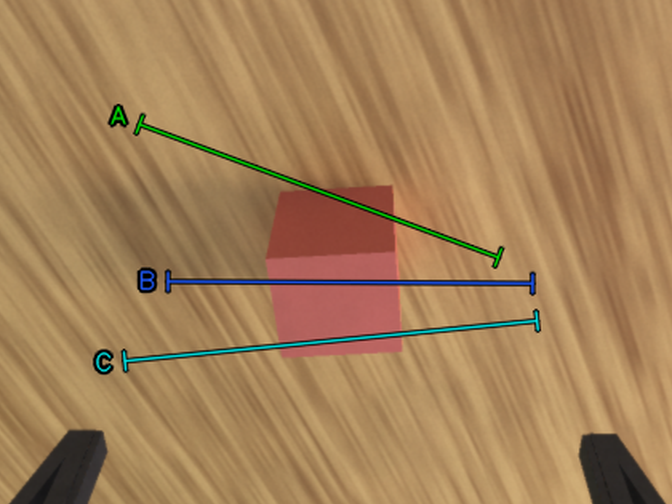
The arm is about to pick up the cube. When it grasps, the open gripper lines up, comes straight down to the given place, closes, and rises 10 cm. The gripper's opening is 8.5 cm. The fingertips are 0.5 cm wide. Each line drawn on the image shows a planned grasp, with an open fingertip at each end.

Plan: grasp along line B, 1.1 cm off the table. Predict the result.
It's held firmly, and lifts cleanly.
